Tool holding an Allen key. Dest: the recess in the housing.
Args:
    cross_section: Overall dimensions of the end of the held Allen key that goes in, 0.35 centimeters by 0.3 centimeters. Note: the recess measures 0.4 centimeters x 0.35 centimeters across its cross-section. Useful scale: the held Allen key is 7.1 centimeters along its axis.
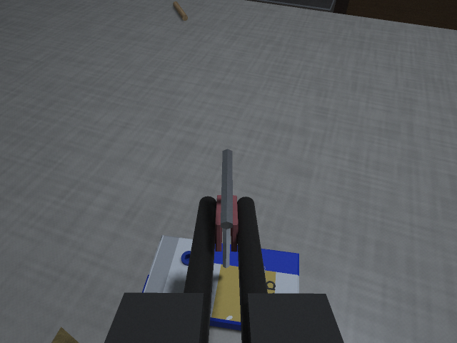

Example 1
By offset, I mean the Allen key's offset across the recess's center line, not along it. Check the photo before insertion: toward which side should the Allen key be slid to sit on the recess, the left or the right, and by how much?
The left, 17.4 mm
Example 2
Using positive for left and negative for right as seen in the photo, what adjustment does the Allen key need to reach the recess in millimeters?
+17.4 mm
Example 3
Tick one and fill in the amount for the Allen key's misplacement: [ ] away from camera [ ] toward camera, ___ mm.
Toward camera, 12.0 mm
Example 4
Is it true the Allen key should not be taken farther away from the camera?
No
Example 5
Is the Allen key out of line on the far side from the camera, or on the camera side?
On the camera side, 12.0 mm.
